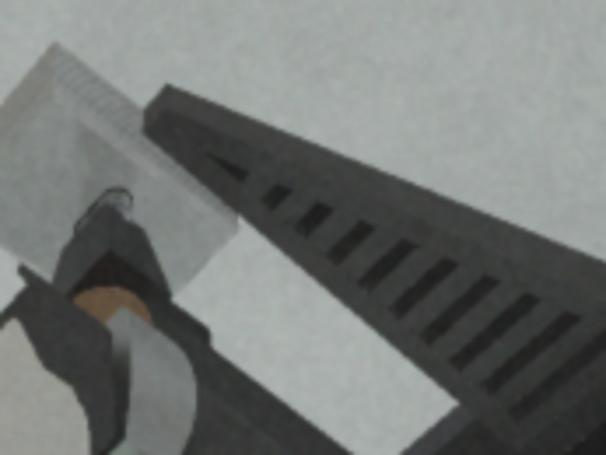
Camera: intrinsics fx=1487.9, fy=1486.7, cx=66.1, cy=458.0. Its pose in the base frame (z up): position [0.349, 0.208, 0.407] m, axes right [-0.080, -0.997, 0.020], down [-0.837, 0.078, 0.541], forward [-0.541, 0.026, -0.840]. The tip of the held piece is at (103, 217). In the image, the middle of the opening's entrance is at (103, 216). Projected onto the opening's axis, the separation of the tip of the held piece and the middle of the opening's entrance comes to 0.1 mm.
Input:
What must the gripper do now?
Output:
It's lined up and straight, so guide it straight in.
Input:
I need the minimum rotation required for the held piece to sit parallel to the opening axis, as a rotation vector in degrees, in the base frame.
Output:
[0, 0, 0]
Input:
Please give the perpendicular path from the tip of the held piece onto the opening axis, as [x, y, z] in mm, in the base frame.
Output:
[0.0, 0.0, 0.0]
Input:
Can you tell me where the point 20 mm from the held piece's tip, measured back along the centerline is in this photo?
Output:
(104, 297)
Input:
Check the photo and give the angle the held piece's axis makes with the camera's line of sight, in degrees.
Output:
27°
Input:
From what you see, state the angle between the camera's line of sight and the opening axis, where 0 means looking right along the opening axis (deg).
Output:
26°
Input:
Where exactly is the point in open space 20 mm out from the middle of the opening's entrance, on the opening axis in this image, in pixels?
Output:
(104, 296)
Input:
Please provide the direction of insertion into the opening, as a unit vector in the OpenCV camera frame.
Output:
[0.01, -0.58, 0.81]
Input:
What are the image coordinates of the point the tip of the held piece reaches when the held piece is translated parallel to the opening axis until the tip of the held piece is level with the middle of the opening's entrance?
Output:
(103, 216)
